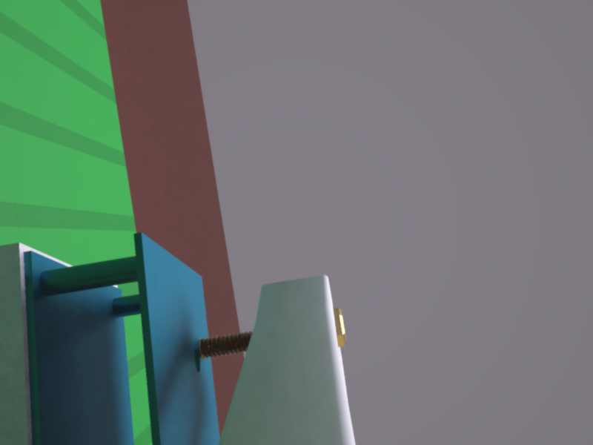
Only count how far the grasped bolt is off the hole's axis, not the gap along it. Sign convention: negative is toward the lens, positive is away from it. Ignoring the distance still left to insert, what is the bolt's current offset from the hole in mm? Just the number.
4.2

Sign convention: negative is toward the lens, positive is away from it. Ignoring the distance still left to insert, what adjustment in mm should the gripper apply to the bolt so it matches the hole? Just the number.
-4.2

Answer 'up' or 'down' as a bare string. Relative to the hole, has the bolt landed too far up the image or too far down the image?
up
